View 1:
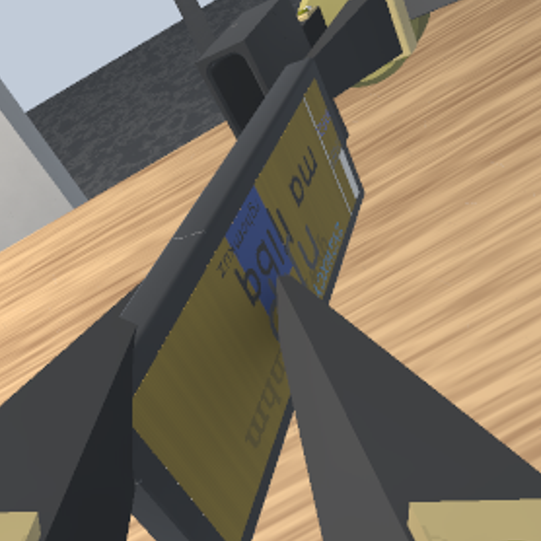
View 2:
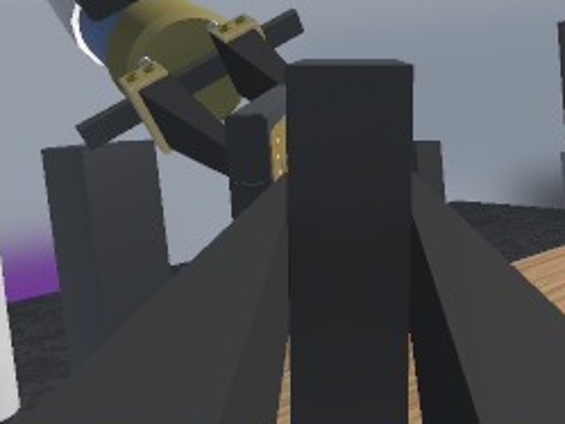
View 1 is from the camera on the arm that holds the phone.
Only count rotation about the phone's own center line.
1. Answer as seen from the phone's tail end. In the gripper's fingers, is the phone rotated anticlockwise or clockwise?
anticlockwise

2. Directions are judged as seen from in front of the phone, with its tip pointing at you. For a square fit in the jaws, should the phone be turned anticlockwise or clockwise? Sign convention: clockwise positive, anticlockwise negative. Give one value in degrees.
-27

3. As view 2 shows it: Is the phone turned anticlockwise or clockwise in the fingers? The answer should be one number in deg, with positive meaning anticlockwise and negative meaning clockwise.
-27
